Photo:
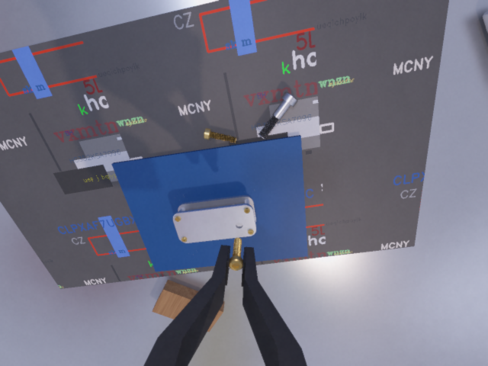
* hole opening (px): x=239, y=225
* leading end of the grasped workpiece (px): x=237, y=240
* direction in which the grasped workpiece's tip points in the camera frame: [0.03, -0.35, 0.94]
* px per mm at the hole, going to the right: 1.1
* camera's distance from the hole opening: 20.6 cm
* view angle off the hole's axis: 35 deg
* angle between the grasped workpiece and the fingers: 2 deg
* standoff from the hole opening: 31.3 mm
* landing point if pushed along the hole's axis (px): x=239, y=217

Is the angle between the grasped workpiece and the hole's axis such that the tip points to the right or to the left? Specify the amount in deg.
0 deg

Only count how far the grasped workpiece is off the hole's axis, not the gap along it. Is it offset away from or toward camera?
Toward

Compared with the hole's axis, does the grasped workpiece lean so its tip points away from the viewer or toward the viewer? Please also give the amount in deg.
away, 3 deg
